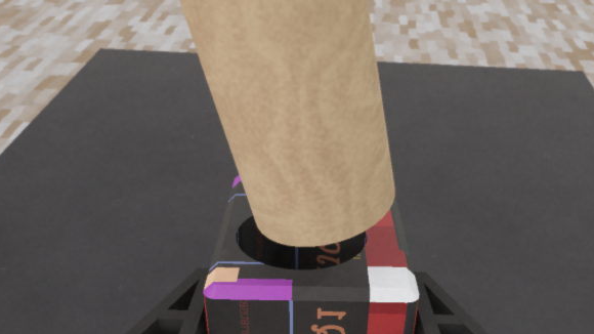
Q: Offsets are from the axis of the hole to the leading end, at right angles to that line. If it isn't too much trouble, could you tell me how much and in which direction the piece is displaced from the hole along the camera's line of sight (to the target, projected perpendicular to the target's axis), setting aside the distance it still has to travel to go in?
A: 6.4 mm toward the camera
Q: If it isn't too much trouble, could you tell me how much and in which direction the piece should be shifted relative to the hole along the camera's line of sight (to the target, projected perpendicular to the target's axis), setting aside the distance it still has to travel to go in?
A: 6.4 mm away from the camera
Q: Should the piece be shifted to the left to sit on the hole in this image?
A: Yes
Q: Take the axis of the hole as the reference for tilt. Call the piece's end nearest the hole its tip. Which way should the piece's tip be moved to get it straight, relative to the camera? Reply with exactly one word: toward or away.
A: toward
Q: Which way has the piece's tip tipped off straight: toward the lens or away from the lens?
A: Away from the lens, by 7°.
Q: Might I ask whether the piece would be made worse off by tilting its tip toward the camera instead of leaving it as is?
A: No
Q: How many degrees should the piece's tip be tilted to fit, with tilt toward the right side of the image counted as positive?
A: -13°
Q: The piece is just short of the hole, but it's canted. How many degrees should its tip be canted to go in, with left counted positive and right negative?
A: +13°
